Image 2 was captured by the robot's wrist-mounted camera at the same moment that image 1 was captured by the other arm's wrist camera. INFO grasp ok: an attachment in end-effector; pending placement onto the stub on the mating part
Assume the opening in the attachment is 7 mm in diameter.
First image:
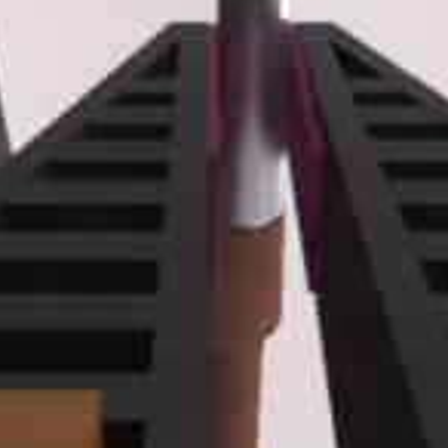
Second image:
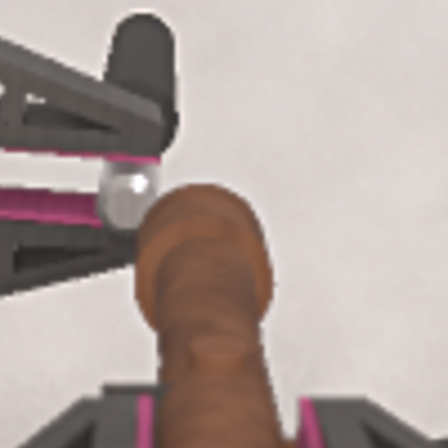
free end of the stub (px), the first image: [249, 214]
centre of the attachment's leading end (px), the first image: [223, 199]
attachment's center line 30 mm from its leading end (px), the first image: [220, 432]
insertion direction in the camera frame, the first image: [0.01, -0.96, -0.29]
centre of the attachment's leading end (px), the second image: [200, 244]
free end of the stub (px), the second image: [127, 208]
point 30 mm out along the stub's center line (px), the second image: [119, 298]
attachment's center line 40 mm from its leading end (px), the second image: [214, 391]
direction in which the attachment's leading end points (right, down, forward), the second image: [-0.01, -0.35, 0.94]
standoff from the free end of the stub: 2.9 mm
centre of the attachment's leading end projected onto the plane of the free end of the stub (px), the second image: [199, 237]
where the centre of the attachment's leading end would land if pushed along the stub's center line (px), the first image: [224, 175]
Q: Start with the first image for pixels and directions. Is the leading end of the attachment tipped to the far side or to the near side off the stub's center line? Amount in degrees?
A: 0 degrees
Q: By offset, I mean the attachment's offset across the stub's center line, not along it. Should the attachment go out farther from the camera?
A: No
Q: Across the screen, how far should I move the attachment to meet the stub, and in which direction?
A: 2.6 mm to the right
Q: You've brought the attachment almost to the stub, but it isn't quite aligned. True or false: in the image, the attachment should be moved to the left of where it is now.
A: False
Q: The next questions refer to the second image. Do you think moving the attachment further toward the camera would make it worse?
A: No
